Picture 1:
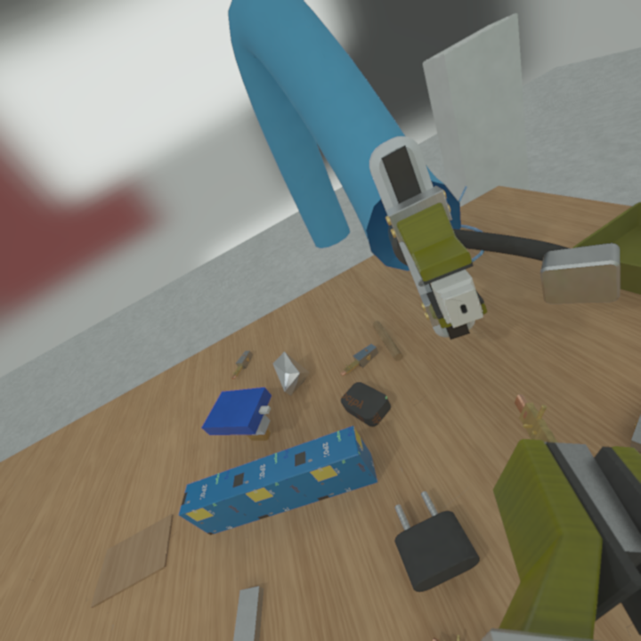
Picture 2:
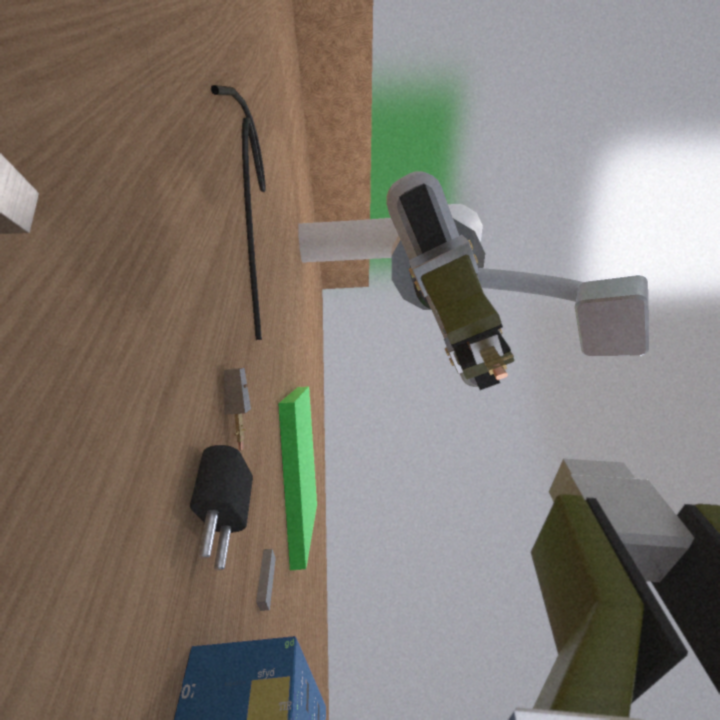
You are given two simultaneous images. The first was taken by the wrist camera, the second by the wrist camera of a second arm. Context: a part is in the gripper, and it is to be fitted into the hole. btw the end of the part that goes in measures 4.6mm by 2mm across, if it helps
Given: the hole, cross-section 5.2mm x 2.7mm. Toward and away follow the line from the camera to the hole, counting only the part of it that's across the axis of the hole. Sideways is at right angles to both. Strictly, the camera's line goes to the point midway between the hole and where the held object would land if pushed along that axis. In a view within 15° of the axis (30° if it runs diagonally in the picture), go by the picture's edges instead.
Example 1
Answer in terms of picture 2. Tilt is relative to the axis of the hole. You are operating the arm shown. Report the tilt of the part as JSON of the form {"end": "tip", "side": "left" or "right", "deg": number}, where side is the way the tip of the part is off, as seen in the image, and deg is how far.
{"end": "tip", "side": "right", "deg": 1.6}
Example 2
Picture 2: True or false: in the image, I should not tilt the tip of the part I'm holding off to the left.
False
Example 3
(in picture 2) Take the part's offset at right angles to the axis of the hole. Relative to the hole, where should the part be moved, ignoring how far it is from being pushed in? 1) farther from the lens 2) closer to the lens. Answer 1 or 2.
1
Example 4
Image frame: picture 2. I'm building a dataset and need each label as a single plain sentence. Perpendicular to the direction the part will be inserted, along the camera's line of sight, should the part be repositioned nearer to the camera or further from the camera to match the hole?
It should be repositioned further from the camera.
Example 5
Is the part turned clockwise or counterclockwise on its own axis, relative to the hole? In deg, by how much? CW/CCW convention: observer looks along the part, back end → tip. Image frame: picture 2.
clockwise, 26.6°
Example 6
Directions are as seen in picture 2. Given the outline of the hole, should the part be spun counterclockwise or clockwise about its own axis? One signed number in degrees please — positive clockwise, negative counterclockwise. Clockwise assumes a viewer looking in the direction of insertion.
-26.6
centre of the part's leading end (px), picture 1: [518, 399]
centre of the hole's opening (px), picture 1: [463, 309]
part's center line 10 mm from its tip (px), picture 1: [533, 423]
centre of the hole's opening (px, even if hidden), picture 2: [583, 476]
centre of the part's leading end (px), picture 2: [501, 376]
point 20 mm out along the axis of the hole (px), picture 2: [554, 427]
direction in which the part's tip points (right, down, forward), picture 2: [-0.03, 0.51, -0.86]
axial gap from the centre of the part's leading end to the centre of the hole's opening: 47.5 mm
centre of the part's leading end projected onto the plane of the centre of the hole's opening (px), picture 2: [550, 471]
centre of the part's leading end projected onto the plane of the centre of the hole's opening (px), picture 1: [472, 325]
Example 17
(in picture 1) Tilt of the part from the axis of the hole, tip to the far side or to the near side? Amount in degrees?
near side, 1.8°
